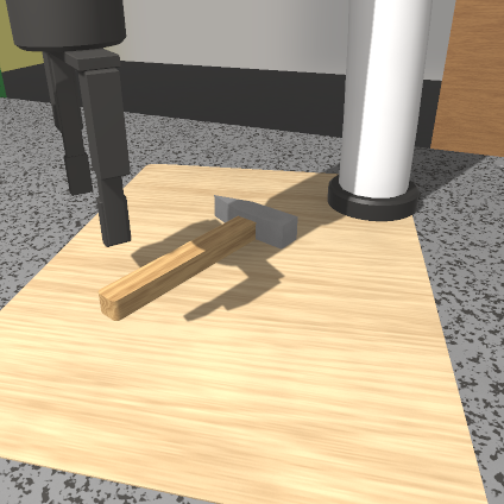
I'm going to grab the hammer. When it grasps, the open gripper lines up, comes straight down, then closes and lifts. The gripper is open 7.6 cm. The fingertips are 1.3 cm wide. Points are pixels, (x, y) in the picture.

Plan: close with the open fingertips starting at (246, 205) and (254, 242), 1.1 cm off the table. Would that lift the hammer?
Yes.
